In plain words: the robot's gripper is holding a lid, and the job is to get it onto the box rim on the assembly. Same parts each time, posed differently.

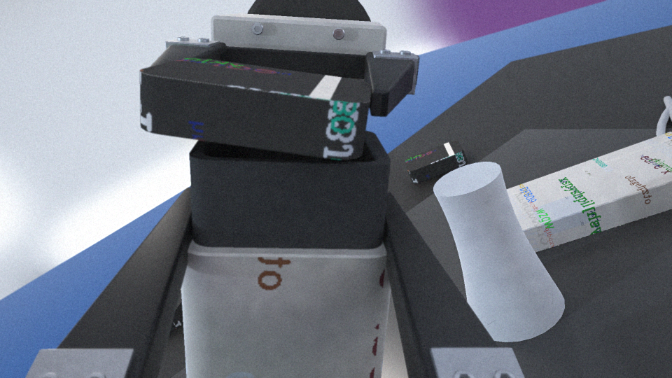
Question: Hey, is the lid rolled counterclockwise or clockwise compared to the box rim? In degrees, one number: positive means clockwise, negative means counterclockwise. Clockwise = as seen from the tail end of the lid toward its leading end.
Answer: 9

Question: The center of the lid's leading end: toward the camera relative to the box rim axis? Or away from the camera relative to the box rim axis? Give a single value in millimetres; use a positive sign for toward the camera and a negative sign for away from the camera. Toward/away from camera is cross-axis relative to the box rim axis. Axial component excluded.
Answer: 2.1

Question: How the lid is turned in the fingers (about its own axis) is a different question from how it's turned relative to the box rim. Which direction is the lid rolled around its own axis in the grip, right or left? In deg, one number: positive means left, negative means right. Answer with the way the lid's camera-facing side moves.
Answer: 3
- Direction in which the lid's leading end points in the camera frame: [-0.12, 0.93, 0.34]

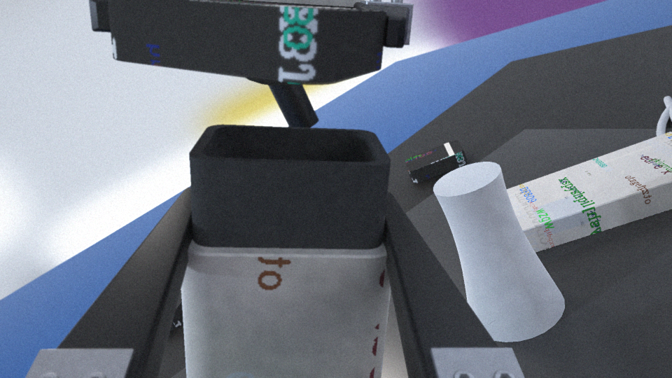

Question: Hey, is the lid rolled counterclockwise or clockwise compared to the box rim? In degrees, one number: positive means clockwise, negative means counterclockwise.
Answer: 28

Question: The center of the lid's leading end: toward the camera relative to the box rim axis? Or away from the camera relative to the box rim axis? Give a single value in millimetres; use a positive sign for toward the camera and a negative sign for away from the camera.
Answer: 13.1

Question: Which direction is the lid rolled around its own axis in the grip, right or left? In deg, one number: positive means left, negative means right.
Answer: 28
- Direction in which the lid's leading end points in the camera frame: [-0.06, 0.94, 0.35]

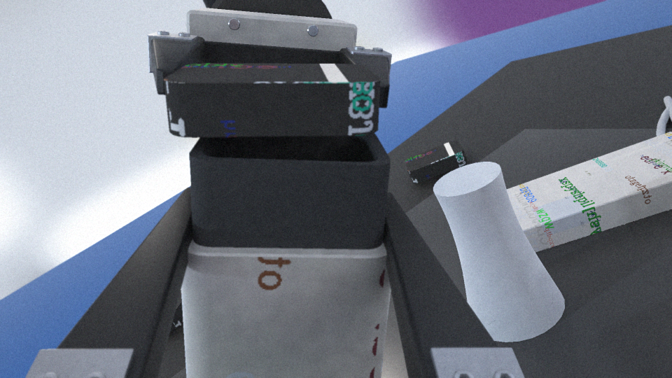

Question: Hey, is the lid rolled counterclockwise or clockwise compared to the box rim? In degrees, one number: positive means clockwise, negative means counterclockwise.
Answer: -1

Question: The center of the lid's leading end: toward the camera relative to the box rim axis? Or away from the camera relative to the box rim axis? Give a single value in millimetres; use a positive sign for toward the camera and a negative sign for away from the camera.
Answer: -7.8

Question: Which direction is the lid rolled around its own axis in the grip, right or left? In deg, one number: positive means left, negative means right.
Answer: 2
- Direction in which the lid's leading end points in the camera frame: [-0.01, 0.94, 0.35]
